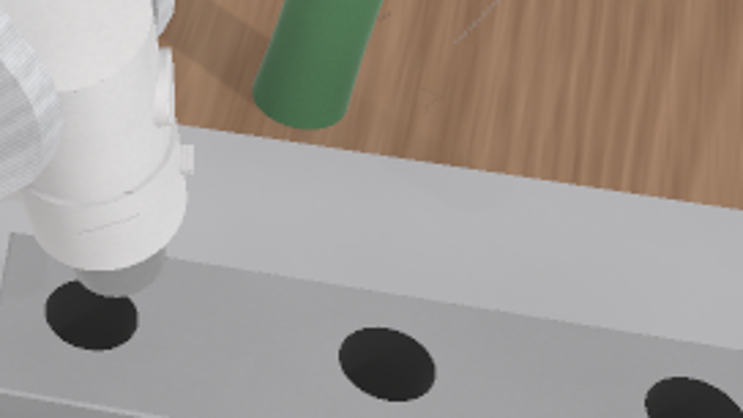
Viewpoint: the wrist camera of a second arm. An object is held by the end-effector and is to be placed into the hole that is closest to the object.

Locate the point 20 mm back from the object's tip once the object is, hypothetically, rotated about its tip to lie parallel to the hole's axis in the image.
(147, 150)
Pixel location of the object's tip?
(119, 259)
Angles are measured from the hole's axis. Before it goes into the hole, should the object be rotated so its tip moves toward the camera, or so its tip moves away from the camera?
It should be rotated so its tip moves toward the camera.
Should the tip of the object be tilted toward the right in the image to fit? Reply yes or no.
no
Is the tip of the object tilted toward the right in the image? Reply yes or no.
yes
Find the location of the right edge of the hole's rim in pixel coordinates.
(137, 325)
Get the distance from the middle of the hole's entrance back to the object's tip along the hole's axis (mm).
14.1
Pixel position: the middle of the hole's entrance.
(91, 314)
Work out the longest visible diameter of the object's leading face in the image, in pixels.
88
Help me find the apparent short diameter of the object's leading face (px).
73
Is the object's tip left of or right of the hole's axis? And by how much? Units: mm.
1.8 mm right
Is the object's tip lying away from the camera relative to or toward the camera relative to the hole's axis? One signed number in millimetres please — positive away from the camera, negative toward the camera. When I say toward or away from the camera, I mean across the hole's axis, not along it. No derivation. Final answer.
-1.8
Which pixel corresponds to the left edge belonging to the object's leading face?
(76, 254)
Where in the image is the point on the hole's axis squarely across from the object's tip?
(108, 246)
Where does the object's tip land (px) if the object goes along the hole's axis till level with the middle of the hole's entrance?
(102, 326)
